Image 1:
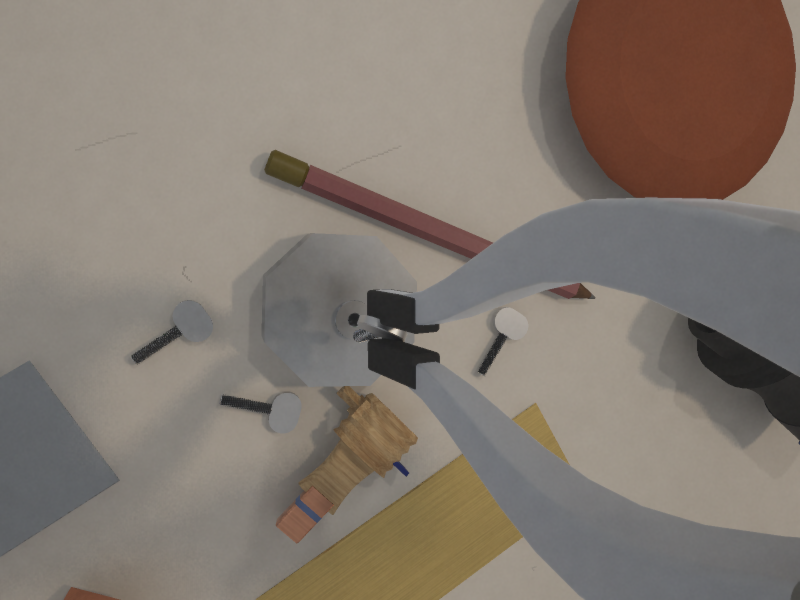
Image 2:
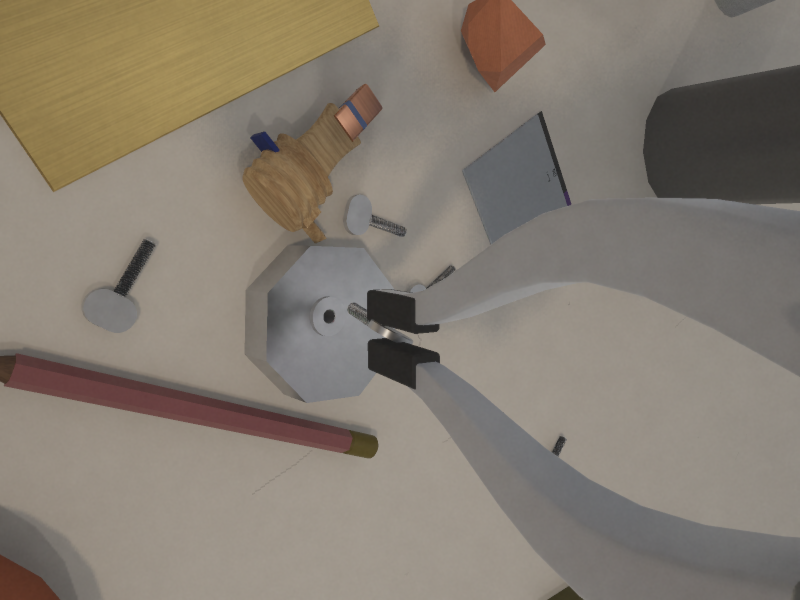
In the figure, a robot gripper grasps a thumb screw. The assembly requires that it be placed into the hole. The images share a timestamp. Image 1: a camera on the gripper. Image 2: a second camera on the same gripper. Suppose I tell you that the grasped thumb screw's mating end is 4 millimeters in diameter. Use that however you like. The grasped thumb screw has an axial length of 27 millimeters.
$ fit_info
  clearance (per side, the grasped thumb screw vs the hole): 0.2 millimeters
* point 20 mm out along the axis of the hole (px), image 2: (367, 323)
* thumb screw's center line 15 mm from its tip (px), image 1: (374, 331)
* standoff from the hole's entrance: 11.0 mm
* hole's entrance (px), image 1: (354, 320)
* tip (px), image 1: (358, 336)
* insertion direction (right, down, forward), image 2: [-0.64, -0.07, 0.77]
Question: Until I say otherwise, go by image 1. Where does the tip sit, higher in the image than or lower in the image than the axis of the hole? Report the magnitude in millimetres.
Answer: 3.6 mm lower
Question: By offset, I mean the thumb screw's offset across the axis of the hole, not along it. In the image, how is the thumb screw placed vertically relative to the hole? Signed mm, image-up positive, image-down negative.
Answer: -3.6 mm
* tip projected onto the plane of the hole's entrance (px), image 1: (351, 331)
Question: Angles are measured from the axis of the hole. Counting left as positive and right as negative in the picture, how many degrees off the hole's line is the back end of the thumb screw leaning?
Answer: -5°
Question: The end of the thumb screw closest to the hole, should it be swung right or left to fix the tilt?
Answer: It should be swung right.
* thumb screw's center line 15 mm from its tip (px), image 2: (377, 324)
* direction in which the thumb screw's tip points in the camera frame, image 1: [-0.35, 0.14, 0.93]
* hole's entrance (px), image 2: (329, 316)
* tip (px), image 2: (352, 308)
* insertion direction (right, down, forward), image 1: [-0.27, -0.10, 0.96]
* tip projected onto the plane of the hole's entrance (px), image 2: (332, 305)
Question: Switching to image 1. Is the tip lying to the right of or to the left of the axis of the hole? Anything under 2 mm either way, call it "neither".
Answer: neither
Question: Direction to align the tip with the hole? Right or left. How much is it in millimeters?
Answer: 1.1 mm right
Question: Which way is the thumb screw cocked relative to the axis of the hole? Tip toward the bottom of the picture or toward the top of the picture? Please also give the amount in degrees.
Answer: 14° down
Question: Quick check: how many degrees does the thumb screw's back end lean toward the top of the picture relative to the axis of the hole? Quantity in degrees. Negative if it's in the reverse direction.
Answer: 14
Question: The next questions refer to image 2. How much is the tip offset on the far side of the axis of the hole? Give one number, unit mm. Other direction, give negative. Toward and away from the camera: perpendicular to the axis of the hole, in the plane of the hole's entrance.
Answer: 0.3
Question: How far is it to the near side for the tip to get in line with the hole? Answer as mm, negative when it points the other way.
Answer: 0.3
